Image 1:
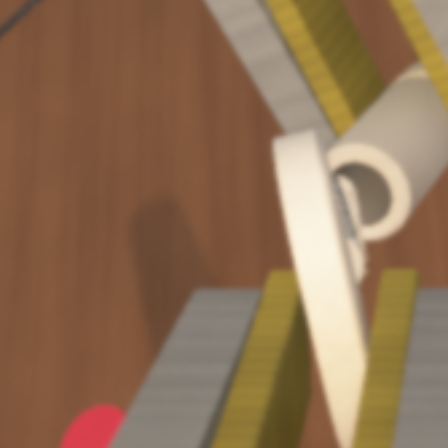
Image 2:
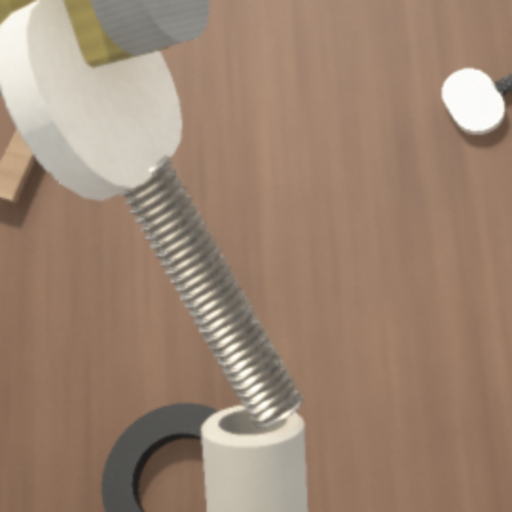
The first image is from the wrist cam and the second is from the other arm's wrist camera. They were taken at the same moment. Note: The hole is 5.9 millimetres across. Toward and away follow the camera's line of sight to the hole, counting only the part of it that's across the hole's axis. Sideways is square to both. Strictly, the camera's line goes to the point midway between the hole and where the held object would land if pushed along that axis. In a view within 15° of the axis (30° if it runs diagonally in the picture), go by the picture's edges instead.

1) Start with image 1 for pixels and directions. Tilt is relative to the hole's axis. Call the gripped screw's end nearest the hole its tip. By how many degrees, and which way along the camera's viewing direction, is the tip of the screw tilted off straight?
24° away from the camera
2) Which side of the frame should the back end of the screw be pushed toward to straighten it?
Left
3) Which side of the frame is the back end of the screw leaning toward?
Right
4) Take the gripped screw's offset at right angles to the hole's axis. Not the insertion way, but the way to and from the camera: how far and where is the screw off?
1.8 mm too far from the camera
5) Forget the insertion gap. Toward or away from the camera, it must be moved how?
Toward the camera
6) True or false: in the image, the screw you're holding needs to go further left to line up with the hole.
False
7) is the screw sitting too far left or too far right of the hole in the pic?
too far left
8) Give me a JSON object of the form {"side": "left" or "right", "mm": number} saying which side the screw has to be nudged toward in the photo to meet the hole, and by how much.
{"side": "right", "mm": 1.6}
